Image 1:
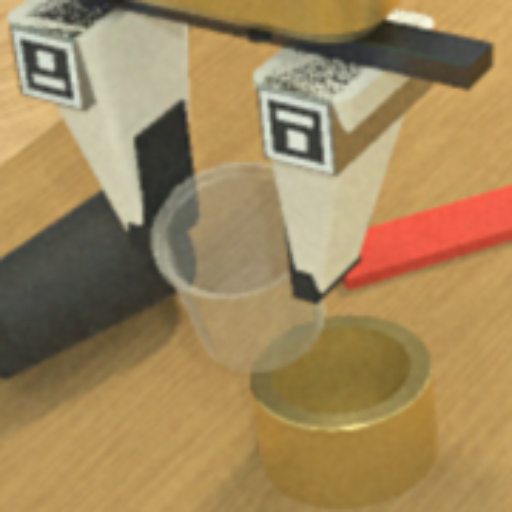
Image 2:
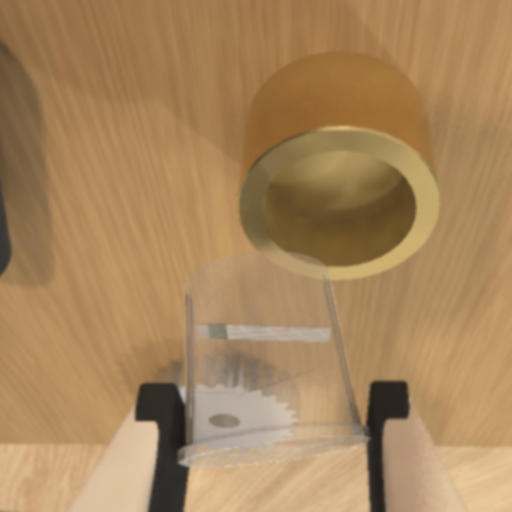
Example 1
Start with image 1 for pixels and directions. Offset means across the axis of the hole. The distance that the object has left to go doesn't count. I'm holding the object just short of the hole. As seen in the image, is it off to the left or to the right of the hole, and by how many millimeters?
To the left, 16.4 mm
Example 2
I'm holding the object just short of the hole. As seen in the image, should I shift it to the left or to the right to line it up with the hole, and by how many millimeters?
To the right, 16.4 mm
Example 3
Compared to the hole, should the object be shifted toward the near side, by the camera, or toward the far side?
Toward the near side, 5.5 mm.
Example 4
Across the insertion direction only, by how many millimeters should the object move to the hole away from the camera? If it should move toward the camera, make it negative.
-5.5 mm
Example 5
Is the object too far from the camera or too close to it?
Too far from the camera, by 5.5 mm.
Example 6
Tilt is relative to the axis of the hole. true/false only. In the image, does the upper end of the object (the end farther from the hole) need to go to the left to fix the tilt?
false
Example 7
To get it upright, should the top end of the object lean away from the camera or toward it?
away
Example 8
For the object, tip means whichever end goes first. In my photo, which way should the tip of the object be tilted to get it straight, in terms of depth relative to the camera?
Toward the camera
